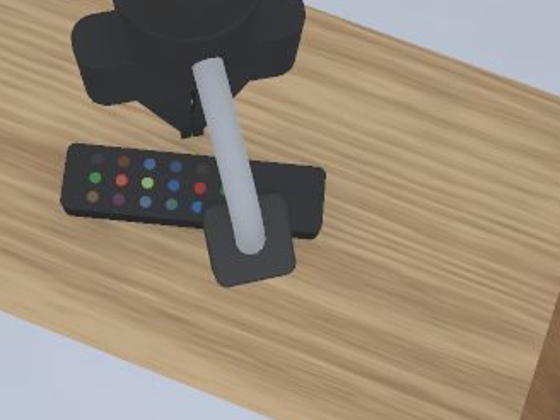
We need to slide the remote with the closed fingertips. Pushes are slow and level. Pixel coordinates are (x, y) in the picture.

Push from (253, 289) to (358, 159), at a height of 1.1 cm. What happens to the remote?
It slides, and turns counterclockwise by about 20° (seen from above).
